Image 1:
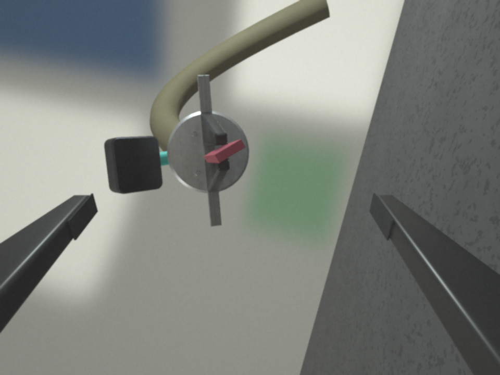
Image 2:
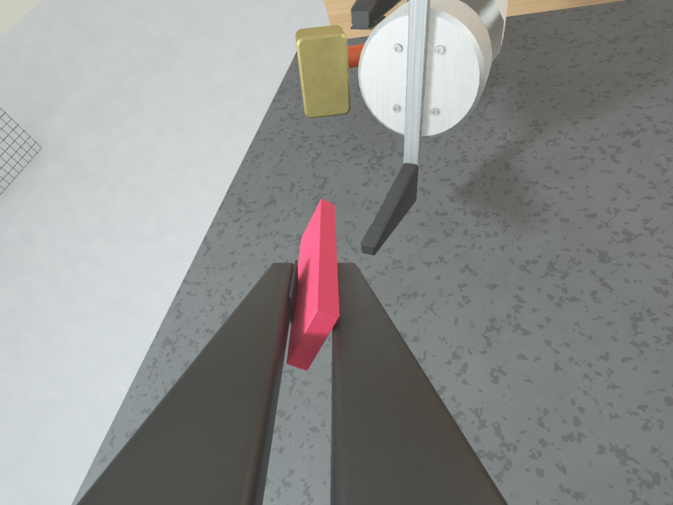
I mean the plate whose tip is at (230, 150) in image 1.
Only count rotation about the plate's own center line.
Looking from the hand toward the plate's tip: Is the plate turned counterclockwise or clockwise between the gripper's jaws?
Clockwise

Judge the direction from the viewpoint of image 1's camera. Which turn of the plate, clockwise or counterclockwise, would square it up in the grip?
Clockwise

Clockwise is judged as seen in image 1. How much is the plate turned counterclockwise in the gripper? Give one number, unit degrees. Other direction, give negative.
+25.8
